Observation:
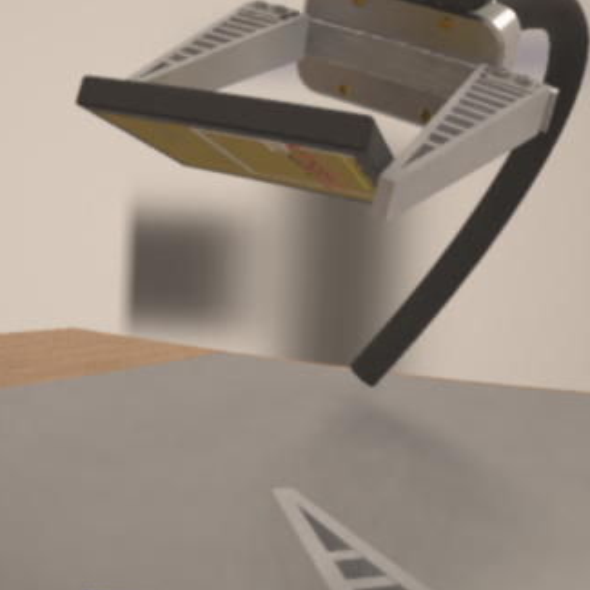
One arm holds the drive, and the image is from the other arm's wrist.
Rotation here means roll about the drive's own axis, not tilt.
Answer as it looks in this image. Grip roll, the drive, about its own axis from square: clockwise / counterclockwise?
counterclockwise
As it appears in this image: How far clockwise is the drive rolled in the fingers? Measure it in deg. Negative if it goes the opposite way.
-8
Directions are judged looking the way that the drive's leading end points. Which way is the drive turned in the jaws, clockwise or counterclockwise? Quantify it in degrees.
clockwise, 8 deg
